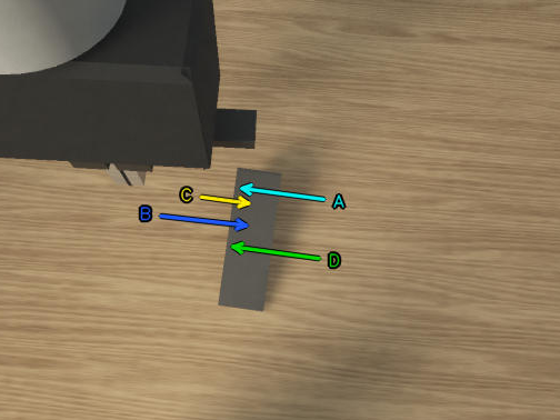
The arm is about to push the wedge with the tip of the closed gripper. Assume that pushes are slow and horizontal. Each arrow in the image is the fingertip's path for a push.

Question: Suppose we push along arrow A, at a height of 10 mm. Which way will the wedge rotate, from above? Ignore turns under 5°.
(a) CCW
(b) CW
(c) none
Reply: a
